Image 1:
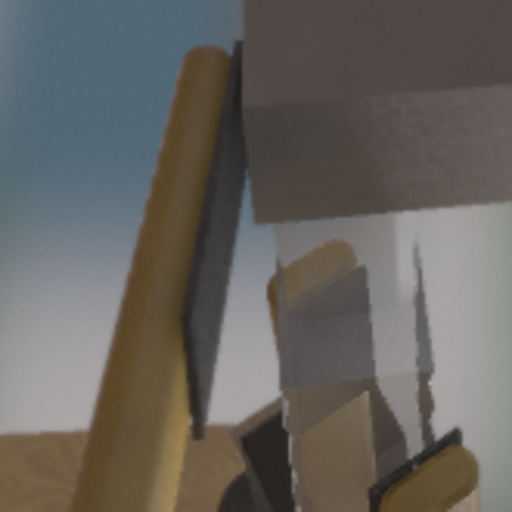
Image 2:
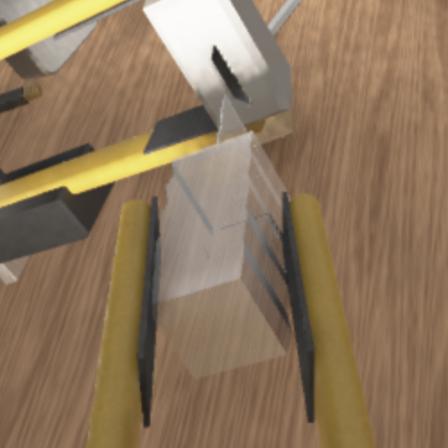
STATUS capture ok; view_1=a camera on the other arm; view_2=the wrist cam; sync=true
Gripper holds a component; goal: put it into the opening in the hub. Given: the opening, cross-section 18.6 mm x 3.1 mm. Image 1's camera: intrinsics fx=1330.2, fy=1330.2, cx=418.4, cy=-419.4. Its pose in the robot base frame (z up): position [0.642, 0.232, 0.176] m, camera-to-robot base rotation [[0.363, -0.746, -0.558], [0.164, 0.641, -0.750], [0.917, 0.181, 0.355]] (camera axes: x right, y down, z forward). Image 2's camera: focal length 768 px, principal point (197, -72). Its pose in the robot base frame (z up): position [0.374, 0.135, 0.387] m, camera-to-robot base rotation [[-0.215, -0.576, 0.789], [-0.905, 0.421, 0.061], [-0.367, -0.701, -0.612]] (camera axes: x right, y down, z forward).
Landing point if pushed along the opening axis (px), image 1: (341, 148)
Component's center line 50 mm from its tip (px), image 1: (361, 437)
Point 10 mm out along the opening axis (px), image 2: (225, 101)

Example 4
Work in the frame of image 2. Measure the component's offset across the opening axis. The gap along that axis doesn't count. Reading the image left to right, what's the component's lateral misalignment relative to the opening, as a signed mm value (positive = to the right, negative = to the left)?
+3.4 mm

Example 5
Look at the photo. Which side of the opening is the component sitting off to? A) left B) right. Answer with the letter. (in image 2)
B
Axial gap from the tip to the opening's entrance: 12.1 mm
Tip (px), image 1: (344, 211)

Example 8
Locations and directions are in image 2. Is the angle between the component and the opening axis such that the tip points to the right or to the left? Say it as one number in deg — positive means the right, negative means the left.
1
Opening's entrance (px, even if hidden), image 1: (391, 145)

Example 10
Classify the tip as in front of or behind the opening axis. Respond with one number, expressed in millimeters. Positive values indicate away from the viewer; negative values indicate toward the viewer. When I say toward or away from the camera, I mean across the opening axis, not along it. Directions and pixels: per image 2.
5.0
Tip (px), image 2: (237, 125)
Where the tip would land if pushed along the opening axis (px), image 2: (239, 96)

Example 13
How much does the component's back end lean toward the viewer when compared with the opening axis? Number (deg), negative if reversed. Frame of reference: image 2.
0
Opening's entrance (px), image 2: (227, 77)
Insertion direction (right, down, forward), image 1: [0.00, -0.87, -0.50]
